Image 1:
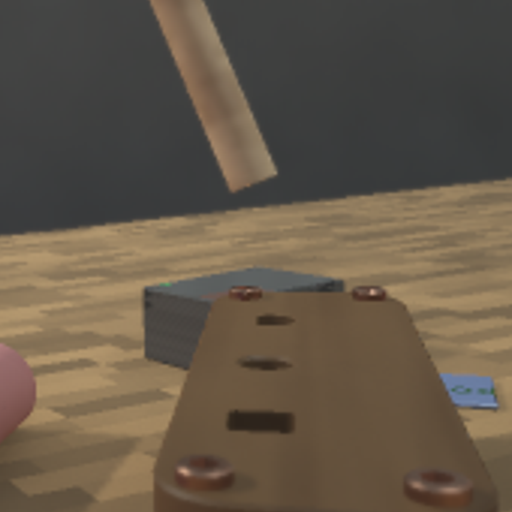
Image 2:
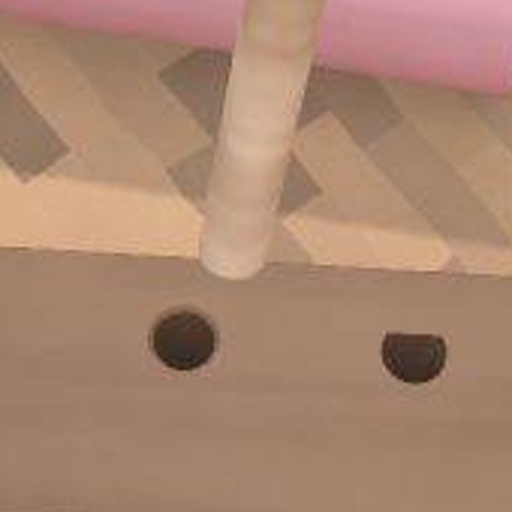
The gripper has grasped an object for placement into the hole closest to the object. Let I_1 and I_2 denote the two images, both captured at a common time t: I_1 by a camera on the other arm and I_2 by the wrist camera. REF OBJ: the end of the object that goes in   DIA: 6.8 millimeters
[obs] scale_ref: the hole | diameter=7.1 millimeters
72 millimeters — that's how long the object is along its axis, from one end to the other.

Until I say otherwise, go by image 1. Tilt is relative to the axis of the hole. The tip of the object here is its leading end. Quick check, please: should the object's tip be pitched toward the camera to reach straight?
No

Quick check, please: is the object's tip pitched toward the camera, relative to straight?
Yes
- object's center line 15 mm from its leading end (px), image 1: (213,87)
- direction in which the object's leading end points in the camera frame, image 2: [-0.19, 0.62, 0.76]
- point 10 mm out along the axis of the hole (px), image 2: (184,310)
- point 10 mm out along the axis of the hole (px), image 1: (264,292)
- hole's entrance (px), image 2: (184,339)
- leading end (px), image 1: (254,183)
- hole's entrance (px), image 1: (266,362)
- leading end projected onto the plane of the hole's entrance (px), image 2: (224,332)

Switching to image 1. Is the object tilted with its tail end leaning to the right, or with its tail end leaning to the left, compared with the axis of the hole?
left

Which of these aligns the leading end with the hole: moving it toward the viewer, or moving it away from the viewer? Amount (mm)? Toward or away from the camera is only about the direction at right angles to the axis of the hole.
toward, 5 mm

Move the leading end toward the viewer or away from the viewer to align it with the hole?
toward
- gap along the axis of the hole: 25 mm
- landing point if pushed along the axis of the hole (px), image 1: (258,353)
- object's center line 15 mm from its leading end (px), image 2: (253,145)
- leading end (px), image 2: (231,253)

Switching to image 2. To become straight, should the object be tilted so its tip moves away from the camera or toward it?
It should be tilted so its tip moves away from the camera.

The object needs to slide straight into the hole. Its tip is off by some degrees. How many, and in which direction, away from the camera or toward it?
21 degrees, toward the camera.
